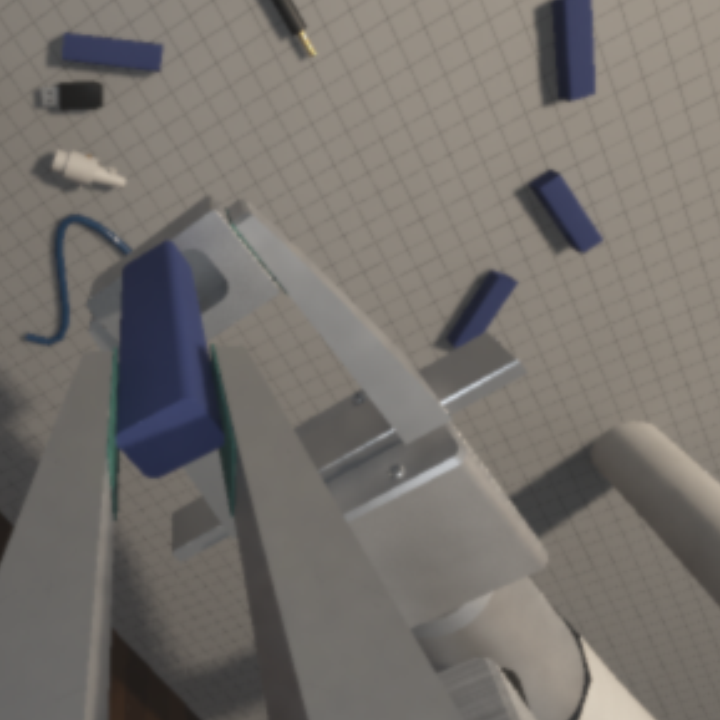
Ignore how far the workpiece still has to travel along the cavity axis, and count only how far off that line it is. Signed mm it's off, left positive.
7 mm
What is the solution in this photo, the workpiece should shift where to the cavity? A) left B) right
B
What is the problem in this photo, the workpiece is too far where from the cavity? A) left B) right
A
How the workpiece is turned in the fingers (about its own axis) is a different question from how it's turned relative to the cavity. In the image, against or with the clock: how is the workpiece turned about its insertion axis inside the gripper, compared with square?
against the clock
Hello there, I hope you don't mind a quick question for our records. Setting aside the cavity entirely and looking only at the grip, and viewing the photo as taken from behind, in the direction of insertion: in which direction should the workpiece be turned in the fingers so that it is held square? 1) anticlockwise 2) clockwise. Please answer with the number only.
2
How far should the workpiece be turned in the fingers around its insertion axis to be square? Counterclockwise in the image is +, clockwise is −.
-31°
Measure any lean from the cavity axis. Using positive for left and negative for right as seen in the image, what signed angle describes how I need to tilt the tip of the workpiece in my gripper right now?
-4°
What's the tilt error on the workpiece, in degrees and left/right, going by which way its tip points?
4° left
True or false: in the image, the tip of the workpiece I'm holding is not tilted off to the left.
False
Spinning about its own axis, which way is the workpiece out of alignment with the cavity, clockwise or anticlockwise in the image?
It's out clockwise.
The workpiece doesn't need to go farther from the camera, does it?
Yes, it does.
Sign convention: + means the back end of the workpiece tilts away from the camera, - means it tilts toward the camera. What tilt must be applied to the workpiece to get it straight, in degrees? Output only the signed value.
-5
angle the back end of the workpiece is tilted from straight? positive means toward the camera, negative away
-5°
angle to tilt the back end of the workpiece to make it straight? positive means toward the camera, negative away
+5°
